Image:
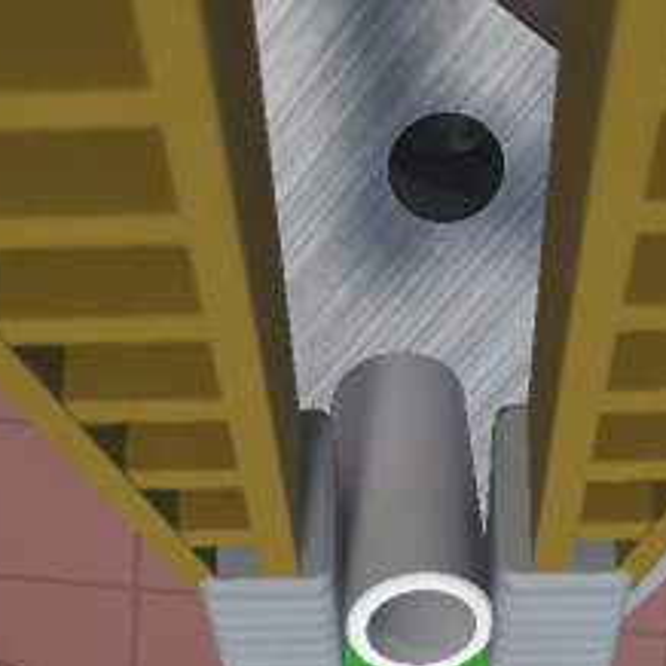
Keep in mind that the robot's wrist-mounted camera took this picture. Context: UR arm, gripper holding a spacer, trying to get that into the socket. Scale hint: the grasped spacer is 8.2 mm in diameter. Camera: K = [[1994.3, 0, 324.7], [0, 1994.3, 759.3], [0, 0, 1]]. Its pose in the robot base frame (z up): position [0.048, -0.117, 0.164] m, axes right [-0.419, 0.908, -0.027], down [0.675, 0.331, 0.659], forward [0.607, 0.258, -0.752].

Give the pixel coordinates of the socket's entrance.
[445, 168]
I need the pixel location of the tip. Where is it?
[397, 404]
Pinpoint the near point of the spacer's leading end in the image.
[396, 351]
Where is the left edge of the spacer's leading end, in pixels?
[330, 409]
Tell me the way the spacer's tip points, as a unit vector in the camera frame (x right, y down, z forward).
[-0.05, -0.78, 0.63]
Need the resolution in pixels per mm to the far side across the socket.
12.2
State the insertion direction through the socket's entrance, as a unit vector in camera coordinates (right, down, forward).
[0.03, -0.66, 0.75]
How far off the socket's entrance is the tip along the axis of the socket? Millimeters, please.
40.9 mm
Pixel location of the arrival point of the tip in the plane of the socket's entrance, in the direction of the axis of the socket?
[397, 122]
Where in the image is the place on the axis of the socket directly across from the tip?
[458, 456]
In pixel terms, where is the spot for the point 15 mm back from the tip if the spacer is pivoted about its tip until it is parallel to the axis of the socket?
[397, 547]
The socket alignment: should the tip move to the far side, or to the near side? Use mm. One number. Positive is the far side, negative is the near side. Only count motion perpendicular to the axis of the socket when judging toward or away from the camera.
3.9
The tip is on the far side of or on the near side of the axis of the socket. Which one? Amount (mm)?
Near side, 3.9 mm
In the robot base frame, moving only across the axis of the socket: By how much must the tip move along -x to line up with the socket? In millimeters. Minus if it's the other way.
-1.7
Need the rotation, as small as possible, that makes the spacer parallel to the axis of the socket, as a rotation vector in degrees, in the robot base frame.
[8, -7, 0]
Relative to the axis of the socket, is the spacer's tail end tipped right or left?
Right
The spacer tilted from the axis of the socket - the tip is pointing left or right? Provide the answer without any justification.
Left
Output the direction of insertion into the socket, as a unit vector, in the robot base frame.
[0.00, 0.00, -1.00]
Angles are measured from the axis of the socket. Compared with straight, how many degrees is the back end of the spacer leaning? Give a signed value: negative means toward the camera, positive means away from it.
+10.0°
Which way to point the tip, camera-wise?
Away from the camera.
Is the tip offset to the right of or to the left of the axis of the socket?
Left
